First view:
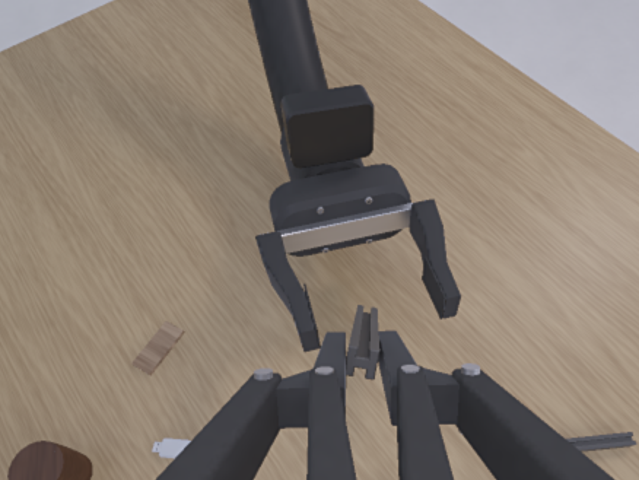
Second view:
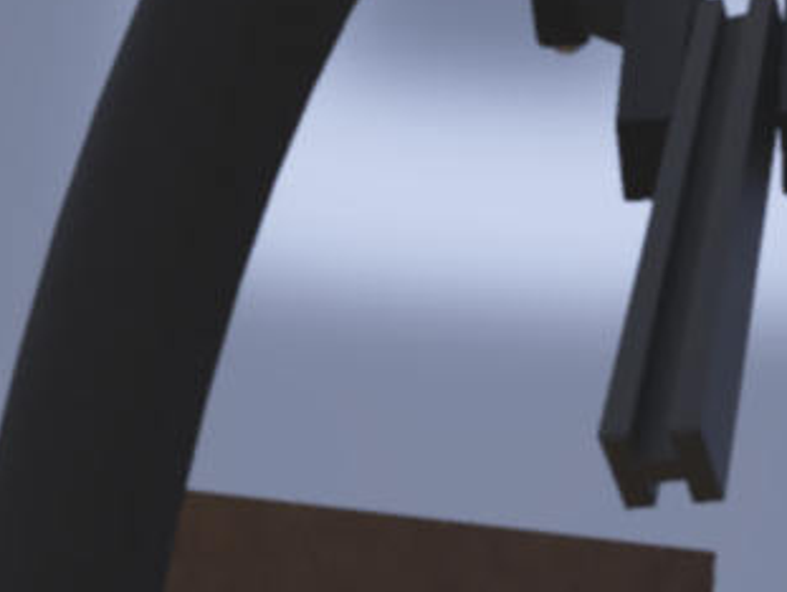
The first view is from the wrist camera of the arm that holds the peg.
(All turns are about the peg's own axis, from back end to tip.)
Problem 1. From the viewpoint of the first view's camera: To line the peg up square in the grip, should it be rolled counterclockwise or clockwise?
counterclockwise
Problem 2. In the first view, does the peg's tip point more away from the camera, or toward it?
away
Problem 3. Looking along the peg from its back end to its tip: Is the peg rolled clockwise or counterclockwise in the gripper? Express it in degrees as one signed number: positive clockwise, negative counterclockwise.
10
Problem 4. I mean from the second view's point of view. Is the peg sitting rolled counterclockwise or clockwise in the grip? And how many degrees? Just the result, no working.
10° counterclockwise
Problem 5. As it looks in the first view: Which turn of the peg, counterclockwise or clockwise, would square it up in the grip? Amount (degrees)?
10° counterclockwise
